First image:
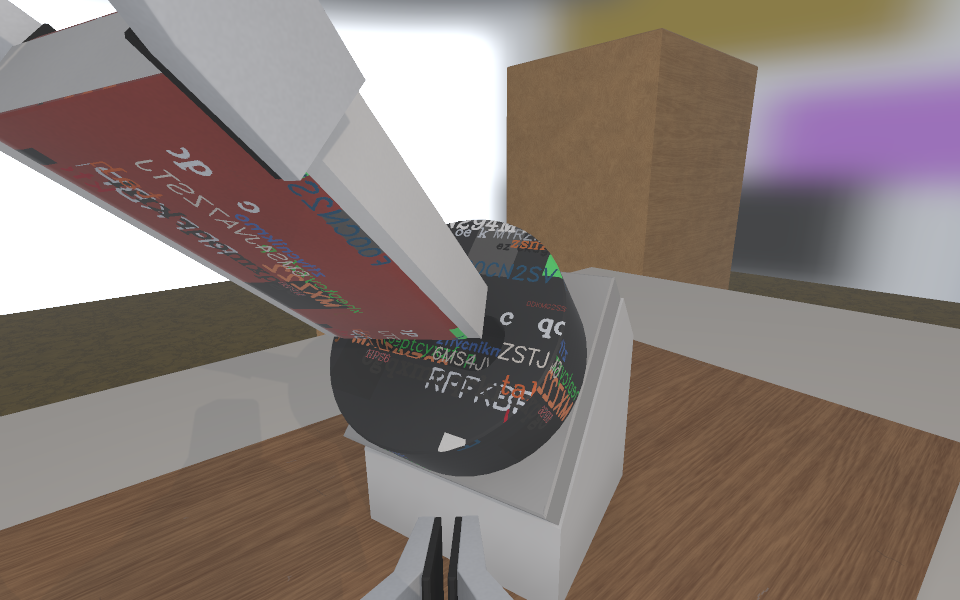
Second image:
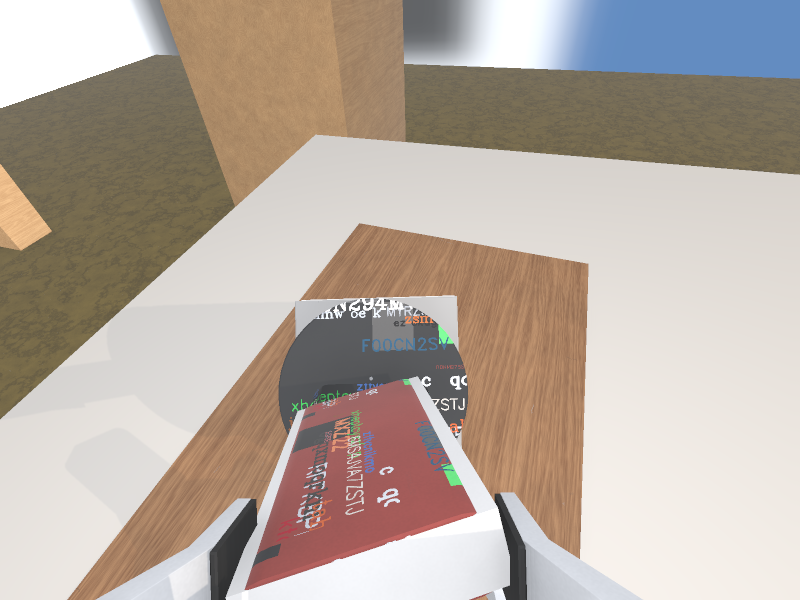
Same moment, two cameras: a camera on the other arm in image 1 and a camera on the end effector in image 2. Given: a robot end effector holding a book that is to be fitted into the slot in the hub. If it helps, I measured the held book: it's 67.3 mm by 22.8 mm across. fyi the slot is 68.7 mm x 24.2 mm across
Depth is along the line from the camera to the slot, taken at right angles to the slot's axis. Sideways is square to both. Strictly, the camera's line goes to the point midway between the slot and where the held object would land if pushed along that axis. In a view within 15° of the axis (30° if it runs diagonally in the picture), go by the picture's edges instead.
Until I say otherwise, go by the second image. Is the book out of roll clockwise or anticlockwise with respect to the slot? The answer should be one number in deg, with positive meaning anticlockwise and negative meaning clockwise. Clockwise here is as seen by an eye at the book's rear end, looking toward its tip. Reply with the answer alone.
13

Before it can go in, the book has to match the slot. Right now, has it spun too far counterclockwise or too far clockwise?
counterclockwise

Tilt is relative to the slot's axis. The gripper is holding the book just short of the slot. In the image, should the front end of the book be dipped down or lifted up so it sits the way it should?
down

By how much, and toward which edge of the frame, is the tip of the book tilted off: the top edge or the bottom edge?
5° toward the top edge

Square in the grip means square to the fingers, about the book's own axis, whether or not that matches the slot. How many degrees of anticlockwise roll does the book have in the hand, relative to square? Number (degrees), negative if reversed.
13

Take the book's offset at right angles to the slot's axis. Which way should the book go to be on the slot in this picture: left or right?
right

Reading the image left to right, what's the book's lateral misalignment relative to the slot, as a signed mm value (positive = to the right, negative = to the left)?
-3.6 mm

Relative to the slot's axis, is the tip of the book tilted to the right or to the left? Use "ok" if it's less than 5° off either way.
left

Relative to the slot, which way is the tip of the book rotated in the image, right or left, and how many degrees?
Left, 8 degrees
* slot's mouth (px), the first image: x=430, y=332
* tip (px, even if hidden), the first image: x=404, y=312
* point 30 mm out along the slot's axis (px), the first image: x=392, y=295
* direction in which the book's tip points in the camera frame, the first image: [0.30, 0.41, 0.86]
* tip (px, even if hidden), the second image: x=362, y=411
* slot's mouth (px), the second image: x=371, y=404
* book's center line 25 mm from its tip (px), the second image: x=364, y=430
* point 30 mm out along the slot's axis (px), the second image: x=366, y=419
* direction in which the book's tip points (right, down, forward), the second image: [-0.12, -0.08, 0.99]
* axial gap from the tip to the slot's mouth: 16.0 mm
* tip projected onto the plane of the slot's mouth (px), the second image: x=365, y=404
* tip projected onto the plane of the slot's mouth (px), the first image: x=423, y=330
